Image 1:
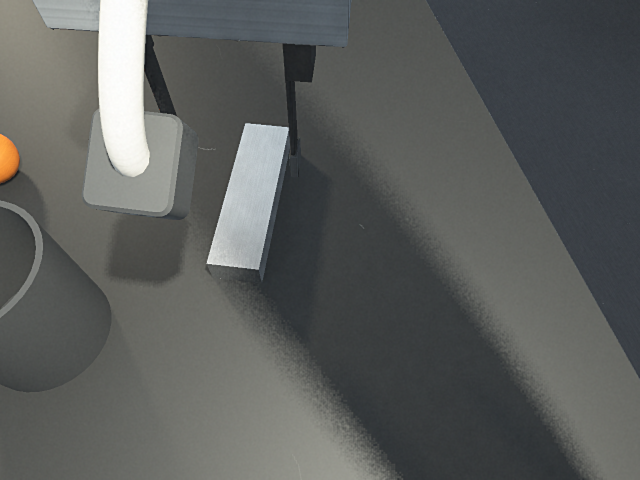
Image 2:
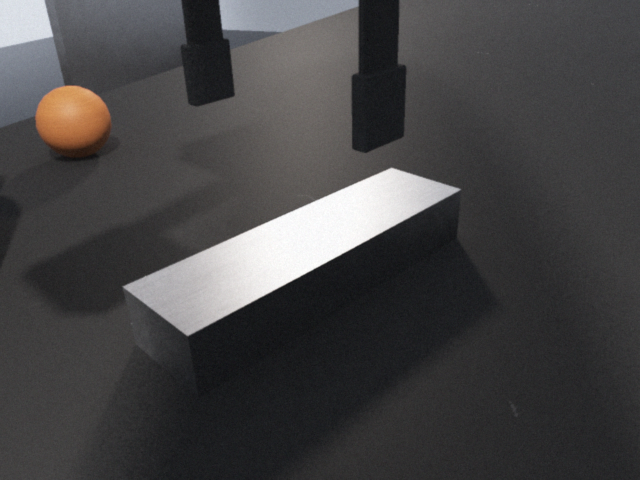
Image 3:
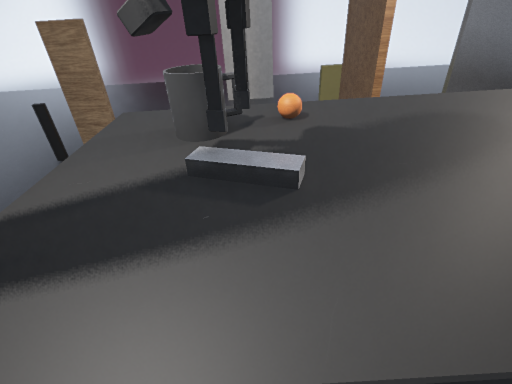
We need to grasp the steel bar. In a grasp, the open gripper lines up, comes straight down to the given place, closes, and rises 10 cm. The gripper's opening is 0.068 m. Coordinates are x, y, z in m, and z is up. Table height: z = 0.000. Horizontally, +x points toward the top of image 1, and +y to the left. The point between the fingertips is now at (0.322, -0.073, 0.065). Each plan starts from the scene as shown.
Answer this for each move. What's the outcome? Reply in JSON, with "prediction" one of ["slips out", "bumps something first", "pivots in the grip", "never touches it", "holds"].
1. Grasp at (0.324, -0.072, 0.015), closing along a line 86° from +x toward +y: {"prediction": "holds"}
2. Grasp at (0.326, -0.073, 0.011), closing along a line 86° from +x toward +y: {"prediction": "holds"}
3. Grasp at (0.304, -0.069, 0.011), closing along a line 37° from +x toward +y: {"prediction": "bumps something first"}
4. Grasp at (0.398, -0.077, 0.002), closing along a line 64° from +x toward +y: {"prediction": "slips out"}
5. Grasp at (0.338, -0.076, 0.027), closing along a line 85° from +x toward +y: {"prediction": "never touches it"}
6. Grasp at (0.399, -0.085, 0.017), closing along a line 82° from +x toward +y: {"prediction": "pivots in the grip"}
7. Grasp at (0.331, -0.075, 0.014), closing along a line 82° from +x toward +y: {"prediction": "holds"}
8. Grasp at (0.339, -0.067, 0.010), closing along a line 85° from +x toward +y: {"prediction": "holds"}
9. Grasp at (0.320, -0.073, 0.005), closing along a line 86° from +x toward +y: {"prediction": "holds"}
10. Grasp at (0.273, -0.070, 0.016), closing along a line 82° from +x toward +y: {"prediction": "pivots in the grip"}
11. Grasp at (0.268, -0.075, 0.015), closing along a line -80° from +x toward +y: {"prediction": "pivots in the grip"}
